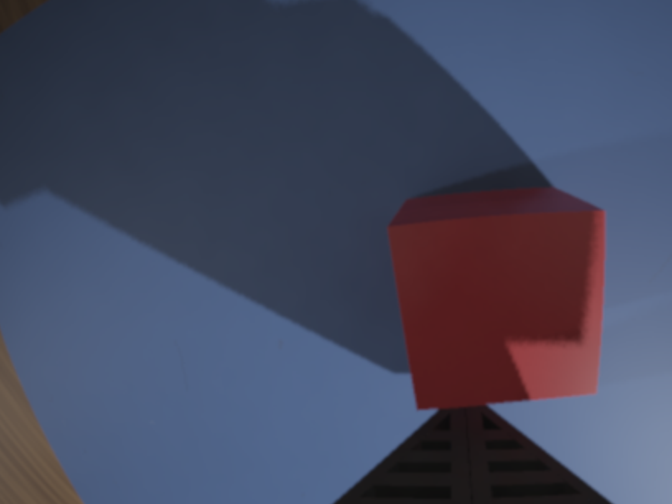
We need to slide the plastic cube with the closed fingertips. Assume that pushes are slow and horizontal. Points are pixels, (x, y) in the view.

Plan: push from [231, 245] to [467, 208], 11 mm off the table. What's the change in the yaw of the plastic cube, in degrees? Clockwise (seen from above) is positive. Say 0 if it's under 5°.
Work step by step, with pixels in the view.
In the view, it goes mostly right.
The center of mass is at [494, 284]. Projected to the push's height, it's at [491, 276].
The push's line passes above the center of mass.
Pushing right, above the center of mass, turns it clockwise.
Answer: 50
